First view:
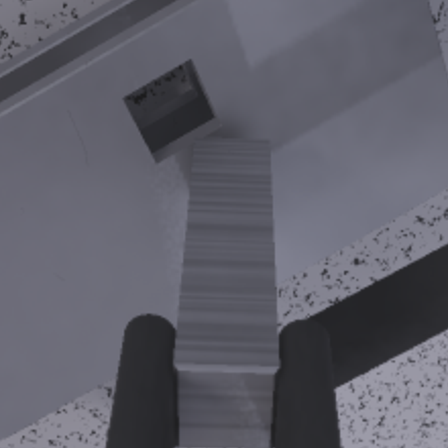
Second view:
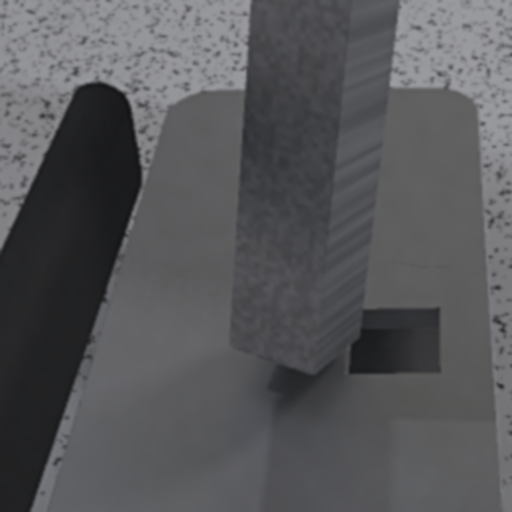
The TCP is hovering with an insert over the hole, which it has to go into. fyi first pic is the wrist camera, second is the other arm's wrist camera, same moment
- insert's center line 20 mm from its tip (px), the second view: (307, 216)
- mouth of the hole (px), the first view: (173, 112)
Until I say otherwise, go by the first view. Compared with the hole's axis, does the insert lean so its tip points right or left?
right
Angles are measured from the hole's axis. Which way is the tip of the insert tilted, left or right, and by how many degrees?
Right, 19 degrees
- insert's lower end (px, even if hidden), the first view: (231, 173)
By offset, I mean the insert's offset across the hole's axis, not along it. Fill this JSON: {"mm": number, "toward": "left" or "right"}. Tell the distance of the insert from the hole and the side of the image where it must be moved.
{"mm": 9, "toward": "left"}
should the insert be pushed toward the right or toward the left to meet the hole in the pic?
toward the left
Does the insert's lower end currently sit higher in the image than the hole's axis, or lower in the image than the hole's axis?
lower
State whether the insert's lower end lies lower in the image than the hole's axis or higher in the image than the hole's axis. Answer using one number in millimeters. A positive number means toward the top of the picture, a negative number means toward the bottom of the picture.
-11
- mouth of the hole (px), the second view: (393, 340)
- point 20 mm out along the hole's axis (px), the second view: (387, 236)
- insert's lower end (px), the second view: (295, 345)
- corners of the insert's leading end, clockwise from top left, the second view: (235, 348), (280, 317), (353, 341), (311, 375)
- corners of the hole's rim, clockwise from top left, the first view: (122, 98), (191, 58), (222, 126), (156, 164)
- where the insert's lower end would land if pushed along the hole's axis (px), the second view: (298, 363)
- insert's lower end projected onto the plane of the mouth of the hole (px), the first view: (225, 164)
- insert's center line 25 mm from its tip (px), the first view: (229, 235)
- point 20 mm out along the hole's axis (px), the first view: (206, 159)
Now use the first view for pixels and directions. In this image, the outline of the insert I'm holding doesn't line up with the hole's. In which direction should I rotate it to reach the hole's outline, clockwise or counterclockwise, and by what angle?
Counterclockwise, 25°.
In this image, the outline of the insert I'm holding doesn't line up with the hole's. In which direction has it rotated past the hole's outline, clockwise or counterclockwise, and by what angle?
Clockwise, 25°.
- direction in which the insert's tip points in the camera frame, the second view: [-0.15, 0.89, 0.43]
